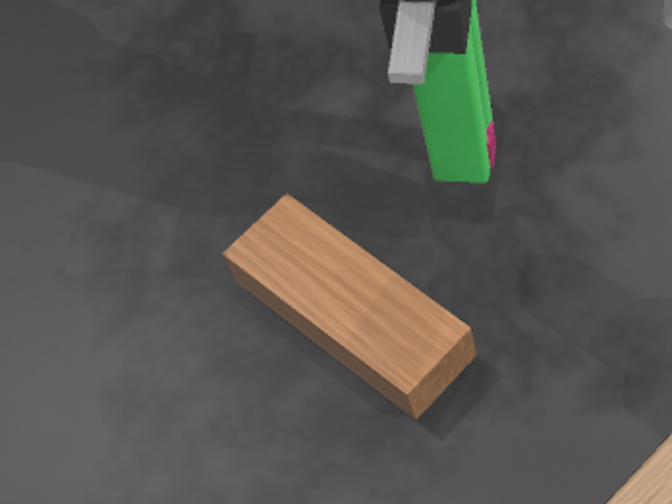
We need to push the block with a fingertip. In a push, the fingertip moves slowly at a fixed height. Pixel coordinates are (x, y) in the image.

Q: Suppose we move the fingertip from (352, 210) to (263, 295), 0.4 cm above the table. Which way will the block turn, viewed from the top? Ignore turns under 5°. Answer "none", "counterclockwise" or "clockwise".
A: counterclockwise
